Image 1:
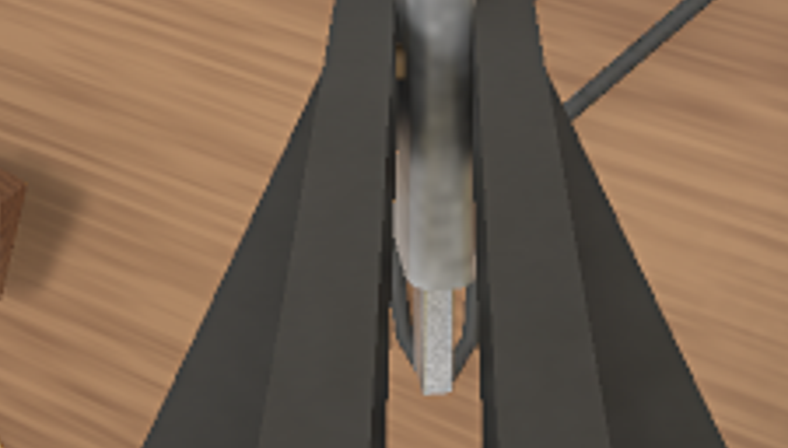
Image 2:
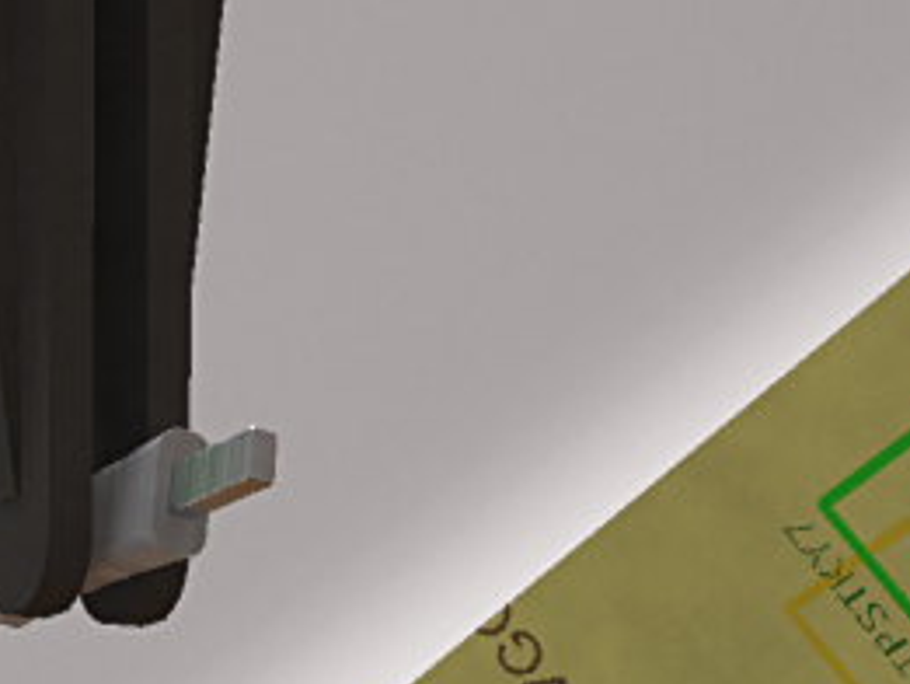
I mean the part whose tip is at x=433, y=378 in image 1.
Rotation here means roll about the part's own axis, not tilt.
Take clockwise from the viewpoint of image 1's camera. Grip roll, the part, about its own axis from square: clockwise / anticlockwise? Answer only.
anticlockwise
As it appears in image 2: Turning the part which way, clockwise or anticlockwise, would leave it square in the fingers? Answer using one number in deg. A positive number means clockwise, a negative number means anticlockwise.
-9.3
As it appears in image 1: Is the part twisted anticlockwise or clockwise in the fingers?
anticlockwise
